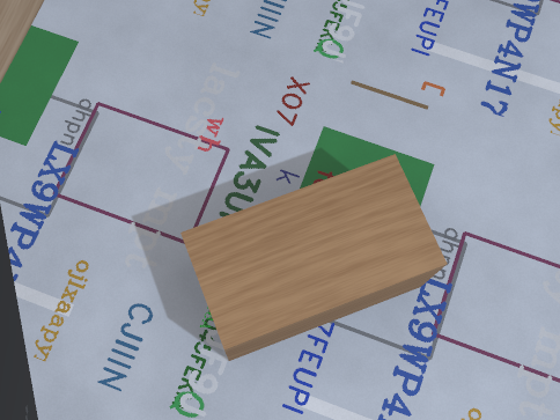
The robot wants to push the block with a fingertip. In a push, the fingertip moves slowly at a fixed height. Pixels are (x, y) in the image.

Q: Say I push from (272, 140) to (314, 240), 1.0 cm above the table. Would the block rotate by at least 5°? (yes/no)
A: yes
